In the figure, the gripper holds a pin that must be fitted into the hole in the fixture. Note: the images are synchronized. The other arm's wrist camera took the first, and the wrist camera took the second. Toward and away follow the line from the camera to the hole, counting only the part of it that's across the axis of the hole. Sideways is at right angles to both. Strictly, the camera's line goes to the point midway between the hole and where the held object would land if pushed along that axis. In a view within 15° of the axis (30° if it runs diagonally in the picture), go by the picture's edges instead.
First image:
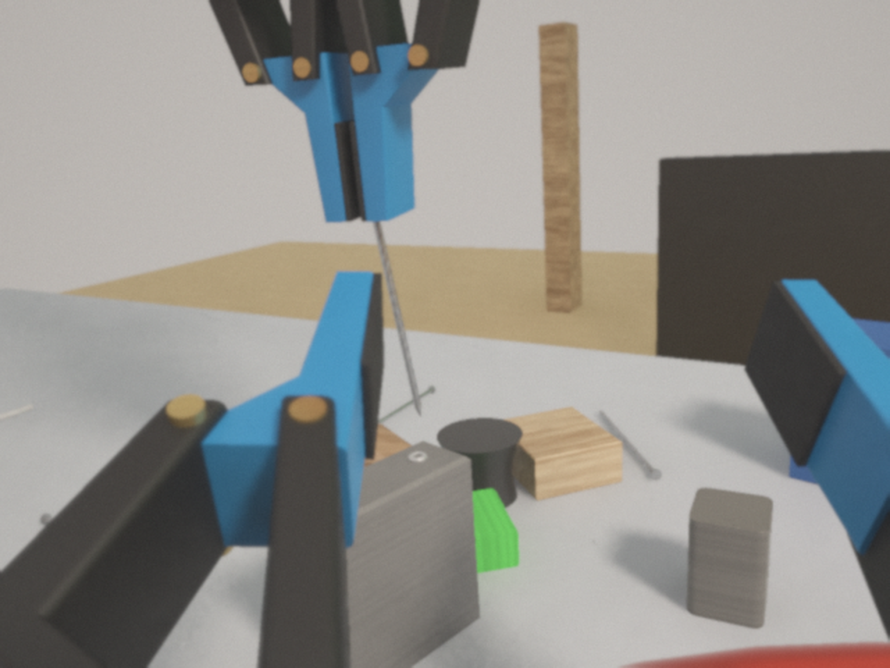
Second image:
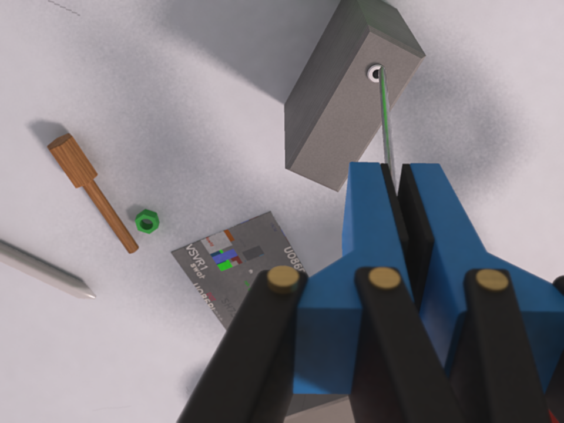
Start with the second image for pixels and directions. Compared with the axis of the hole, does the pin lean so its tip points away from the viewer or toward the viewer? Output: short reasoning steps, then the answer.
Tip at (381, 66)
50 mm back along its center line: (389, 162)
If it were straight, that would be at (413, 141)
The difference has a component of 11.9 px away from the viewer
At about 3.88 px/mm, that's 11.9 / 3.88 = 3.1 mm
Its back end leans asin(3.1 / 50) = 4° that way, so its tip points toward the viewer
So: Toward

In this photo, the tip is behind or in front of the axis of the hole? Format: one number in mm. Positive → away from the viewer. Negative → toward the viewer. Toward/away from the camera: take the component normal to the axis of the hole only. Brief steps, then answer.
The second image: tip at (381, 66), hole at (377, 74)
The first image: tip at (420, 416), hole at (417, 455)
Let g be the gap along the axis, d the offset away from the second image's camera, and s the offset to the right in the second image
s ≈ 2.1 mm
In the second image it looks -1.6 mm out along the axis: 0.37 g + 0.93 d - 0.01 s = -1.6
In the first image it looks 11.6 mm out along the axis: 0.91 g - 0.42 d + 0.02 s = 11.6
Solving: g = 10.1 mm, d = -5.7 mm
So: -5.7

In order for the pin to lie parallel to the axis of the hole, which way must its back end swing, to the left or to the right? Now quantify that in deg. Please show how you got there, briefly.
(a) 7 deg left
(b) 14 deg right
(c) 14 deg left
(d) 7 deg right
Tip at (381, 66)
50 mm back along its center line: (389, 162)
If it were straight, that would be at (413, 141)
The difference has a component of 29.6 px to the left
At about 4.52 px/mm, that's 29.6 / 4.52 = 6.5 mm
Its back end leans asin(6.5 / 50) = 7° that way, so its tip points to the right
So: d
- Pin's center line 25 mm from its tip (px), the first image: (403, 341)
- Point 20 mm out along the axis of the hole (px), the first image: (412, 393)
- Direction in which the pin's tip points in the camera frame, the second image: [0.09, -0.62, 0.78]
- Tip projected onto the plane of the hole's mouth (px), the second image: (377, 55)
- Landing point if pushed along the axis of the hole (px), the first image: (422, 446)
